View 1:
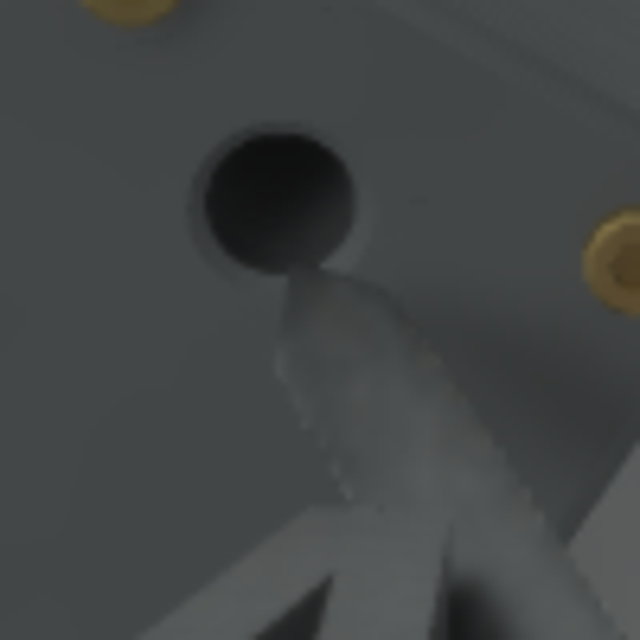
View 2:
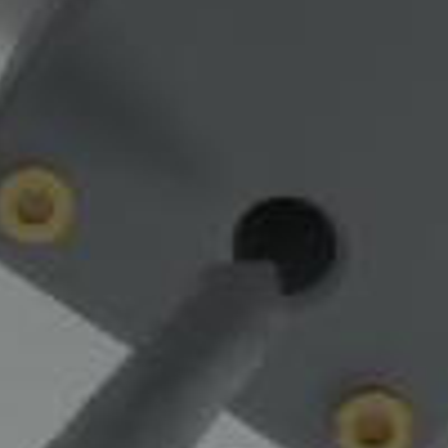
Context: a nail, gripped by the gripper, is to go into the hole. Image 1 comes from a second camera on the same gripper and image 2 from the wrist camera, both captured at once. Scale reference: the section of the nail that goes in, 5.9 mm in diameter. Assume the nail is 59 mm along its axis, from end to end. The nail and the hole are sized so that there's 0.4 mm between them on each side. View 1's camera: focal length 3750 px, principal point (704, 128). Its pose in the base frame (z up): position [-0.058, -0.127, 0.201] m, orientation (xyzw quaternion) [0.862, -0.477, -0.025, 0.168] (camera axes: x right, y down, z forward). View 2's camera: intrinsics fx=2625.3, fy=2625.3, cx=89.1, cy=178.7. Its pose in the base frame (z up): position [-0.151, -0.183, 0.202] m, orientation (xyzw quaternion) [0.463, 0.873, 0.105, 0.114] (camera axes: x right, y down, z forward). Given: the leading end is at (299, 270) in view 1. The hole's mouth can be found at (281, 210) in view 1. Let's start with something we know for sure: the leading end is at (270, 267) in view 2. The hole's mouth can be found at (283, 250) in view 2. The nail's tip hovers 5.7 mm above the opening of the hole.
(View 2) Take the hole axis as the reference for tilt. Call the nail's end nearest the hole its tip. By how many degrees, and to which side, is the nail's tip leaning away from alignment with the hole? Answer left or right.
12 degrees, right
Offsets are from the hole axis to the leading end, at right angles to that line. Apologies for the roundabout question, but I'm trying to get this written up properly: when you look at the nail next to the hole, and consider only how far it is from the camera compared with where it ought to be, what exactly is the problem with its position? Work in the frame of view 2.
It's too close to the camera
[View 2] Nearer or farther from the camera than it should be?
nearer
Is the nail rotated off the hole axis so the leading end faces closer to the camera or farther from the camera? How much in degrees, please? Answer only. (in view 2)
0°
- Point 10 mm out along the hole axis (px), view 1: (284, 290)
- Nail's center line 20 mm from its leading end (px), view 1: (412, 457)
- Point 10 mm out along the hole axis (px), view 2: (278, 302)
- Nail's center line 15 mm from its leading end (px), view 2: (207, 343)
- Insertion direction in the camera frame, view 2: [0.10, -0.29, 0.95]
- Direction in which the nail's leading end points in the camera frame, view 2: [0.30, -0.26, 0.92]
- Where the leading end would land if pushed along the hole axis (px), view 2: (273, 238)
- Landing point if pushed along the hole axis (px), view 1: (296, 226)
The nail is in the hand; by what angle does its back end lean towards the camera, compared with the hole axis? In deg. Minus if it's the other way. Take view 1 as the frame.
-1
